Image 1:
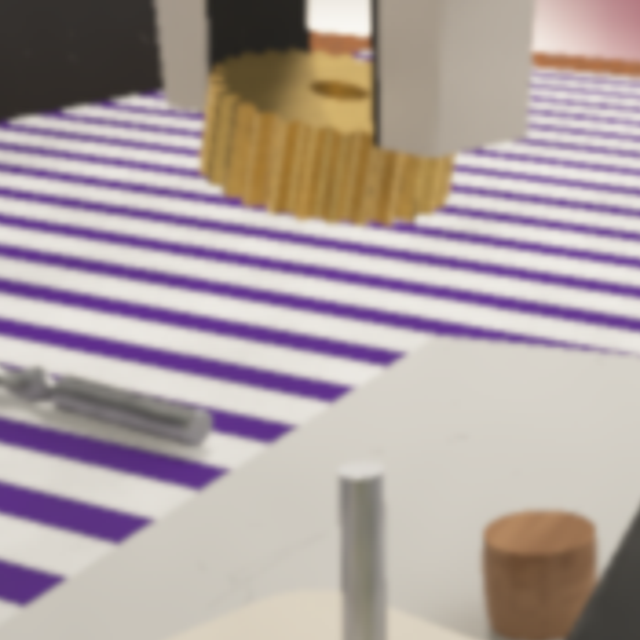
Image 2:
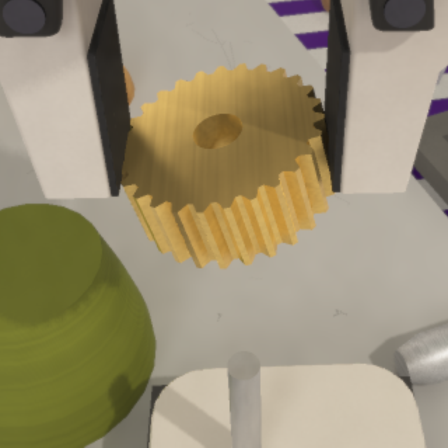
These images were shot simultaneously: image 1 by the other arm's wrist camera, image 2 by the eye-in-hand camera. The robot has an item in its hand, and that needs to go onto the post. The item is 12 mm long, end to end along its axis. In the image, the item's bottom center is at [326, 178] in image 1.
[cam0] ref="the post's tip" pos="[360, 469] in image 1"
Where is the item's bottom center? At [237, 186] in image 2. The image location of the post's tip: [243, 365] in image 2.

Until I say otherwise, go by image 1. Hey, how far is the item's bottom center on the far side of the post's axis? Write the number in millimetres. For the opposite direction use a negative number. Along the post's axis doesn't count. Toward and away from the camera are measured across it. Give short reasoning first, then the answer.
Image 1: bottom at [326, 178], post at [360, 469]
Image 2: bottom at [237, 186], post at [243, 365]
Let g be the gap along the axis, d the offset away from image 1's camera, and s the offset to the right in image 1
s ≈ -3.3 mm
In image 1 it looks 35.8 mm out along the axis: 0.93 g + 0.36 d = 35.8
In image 2 it looks 25.5 mm out along the axis: 0.55 g - 0.56 d - 0.62 s = 25.5
Solving: g = 39.6 mm, d = -3.0 mm
Answer: -3.0
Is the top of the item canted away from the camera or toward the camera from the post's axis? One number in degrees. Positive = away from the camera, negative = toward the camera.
-9
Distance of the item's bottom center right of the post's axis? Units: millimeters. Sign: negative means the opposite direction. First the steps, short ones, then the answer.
Bottom at [326, 178], post at [360, 469]
Gap along the axis ≈ 39.4 mm
Pushed straight on, it lands at [334, 479]
Its miss has a component of 26.6 px left
Scale that way ≈ 7.99 px/mm
Offset = 26.6 / 7.99 = 3.3 mm
Answer: -3.3
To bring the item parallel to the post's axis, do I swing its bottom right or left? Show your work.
Bottom at [326, 178]
10 mm back along its center line: [337, 102]
If it were straight, that would be at [323, 98]
The difference has a component of 13.7 px right
At about 8.39 px/mm, that's 13.7 / 8.39 = 1.6 mm
Its top leans asin(1.6 / 10) = 9° that way, so its bottom points left
Answer: Right
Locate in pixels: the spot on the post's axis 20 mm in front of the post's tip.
[357, 321]
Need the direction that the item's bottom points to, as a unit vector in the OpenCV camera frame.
[-0.21, 0.93, 0.29]
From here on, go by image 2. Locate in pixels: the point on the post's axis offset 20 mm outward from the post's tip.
[241, 293]
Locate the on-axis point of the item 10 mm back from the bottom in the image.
[220, 138]
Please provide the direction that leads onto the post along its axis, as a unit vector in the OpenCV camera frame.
[0.01, 0.79, 0.62]
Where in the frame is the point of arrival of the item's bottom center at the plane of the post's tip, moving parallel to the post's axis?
[243, 344]
